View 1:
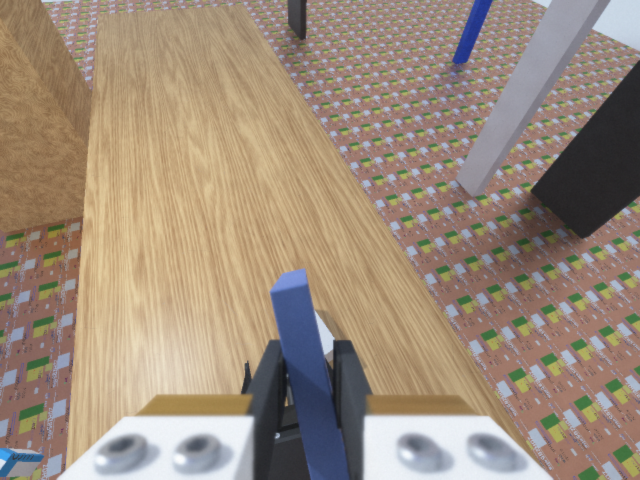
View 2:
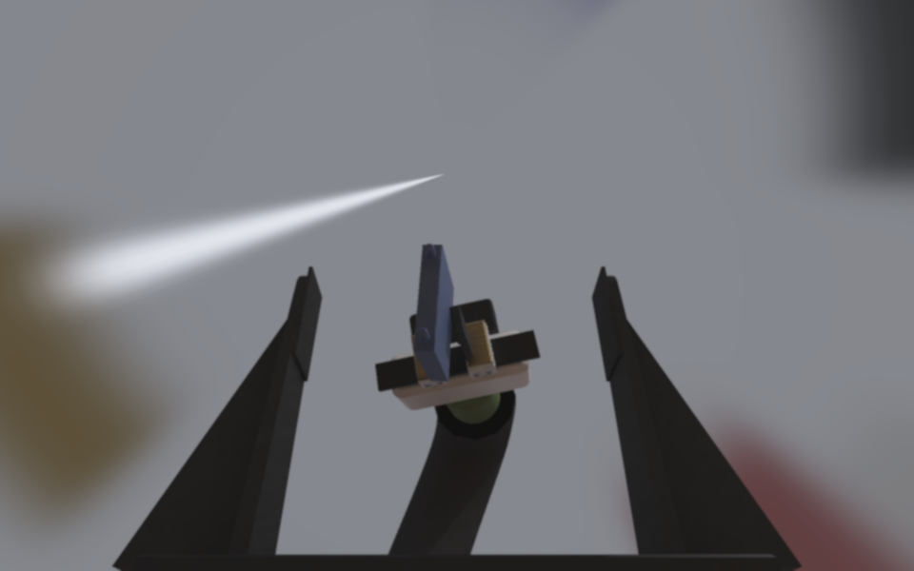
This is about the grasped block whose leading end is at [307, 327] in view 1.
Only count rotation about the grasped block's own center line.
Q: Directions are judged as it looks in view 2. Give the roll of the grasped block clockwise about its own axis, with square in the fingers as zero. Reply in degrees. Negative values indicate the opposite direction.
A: 13
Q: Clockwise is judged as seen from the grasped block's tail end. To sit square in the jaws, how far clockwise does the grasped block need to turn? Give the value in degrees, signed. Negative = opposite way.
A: 13
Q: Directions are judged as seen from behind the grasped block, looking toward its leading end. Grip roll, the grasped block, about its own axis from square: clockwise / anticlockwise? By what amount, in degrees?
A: anticlockwise, 13°
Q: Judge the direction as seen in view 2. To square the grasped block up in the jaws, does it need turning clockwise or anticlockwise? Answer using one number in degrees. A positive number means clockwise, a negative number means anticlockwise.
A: -13
